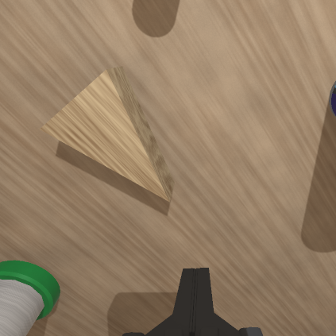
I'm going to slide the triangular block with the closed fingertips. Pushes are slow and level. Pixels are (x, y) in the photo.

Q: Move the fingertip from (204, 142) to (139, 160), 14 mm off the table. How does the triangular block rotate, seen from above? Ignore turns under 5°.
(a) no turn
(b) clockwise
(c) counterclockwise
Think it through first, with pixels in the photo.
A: In the photo, it goes mostly left.
The center of mass is at (116, 131).
The push's line passes below the center of mass.
Pushing left, below the center of mass, turns it clockwise.
Answer: b
